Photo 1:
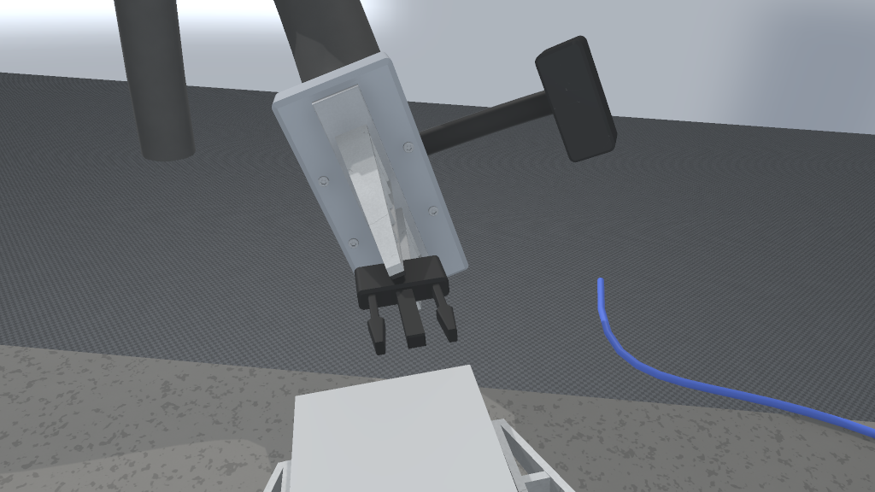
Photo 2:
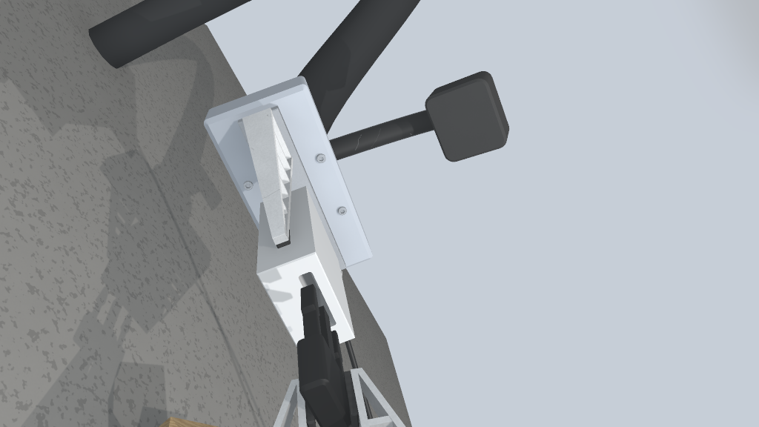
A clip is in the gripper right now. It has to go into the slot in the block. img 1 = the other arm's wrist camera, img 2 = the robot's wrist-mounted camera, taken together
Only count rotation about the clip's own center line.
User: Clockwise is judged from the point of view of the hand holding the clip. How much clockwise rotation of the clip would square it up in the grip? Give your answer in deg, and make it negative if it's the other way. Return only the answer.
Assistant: +15
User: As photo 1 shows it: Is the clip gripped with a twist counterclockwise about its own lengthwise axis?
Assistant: No
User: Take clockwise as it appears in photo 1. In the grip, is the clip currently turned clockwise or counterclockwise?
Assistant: Clockwise
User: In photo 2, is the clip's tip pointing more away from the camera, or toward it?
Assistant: Away
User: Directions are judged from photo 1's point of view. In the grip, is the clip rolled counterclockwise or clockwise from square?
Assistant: Clockwise
